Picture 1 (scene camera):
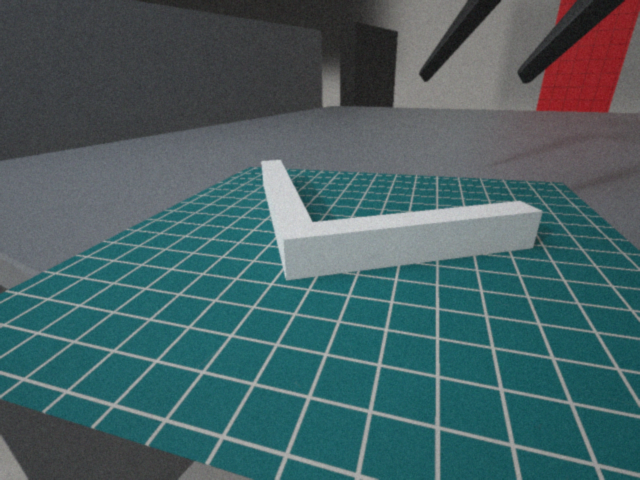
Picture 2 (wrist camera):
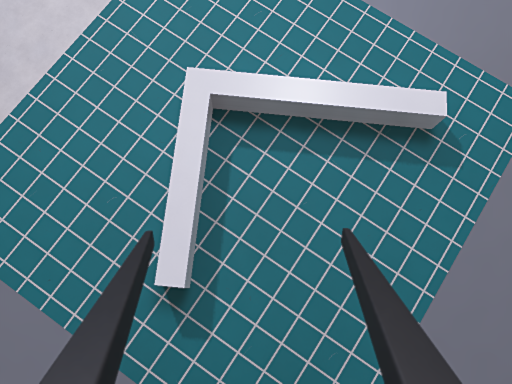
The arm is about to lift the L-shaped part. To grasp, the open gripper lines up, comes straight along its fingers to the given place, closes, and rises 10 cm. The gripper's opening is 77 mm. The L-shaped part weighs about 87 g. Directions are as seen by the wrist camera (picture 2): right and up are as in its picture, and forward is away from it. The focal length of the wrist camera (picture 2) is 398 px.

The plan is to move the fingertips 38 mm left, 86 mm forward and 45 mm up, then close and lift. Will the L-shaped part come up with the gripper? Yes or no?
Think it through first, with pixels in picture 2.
Open fingertips: (127, 149) and (251, 148)
Their height above the table: 10 mm
Way in: clear.
The fingers overlap it by 20 mm from their tips.
Width at the pads: 18 mm
Once gripped, the pads press on it head-on.
Weight: about 87 g
Center of mass: (262, 135)
The pads can hold that.
Answer: Yes

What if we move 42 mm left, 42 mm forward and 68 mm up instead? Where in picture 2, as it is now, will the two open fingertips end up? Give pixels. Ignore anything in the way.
(93, 95) and (243, 94)

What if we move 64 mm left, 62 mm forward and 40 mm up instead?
(68, 154) and (205, 152)

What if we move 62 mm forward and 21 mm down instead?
(182, 261) and (318, 259)
